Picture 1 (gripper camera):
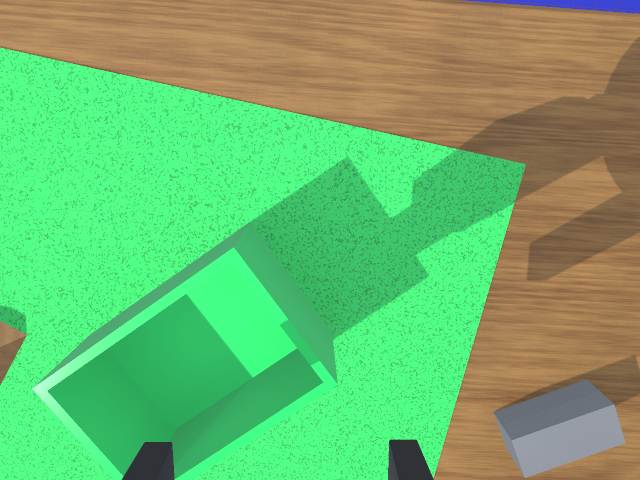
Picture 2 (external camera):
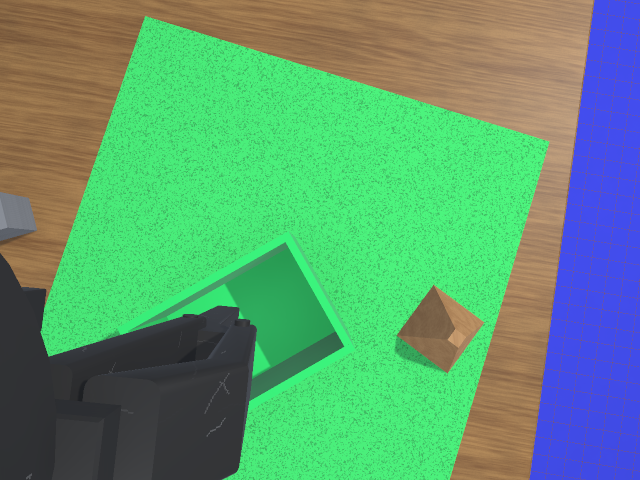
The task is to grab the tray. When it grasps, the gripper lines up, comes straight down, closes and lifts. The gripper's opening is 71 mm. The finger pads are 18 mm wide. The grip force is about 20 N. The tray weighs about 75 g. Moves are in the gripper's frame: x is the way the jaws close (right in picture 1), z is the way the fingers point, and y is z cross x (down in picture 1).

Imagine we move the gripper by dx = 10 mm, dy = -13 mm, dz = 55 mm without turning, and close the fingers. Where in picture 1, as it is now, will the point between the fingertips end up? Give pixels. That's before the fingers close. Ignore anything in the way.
[310, 356]

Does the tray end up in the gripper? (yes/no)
yes

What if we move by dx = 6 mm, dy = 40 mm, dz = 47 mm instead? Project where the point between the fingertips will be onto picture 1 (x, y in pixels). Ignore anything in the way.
[303, 477]

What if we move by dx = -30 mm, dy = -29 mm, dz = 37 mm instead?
[208, 338]

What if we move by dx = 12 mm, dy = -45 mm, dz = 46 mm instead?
[315, 292]

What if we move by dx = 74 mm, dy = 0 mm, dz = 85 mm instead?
[440, 354]

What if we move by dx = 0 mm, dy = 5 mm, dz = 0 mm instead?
[281, 476]
